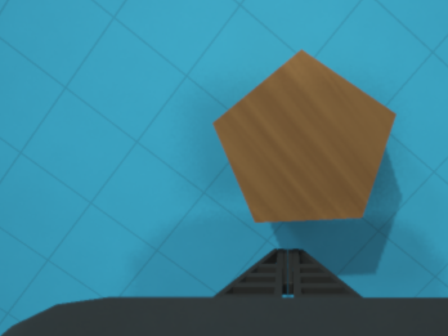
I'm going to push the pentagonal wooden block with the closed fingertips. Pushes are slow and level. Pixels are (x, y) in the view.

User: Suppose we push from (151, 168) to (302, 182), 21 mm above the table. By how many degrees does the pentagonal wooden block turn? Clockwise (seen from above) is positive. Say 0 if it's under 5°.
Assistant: -33

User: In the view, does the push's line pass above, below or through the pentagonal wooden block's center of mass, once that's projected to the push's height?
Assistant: Below it
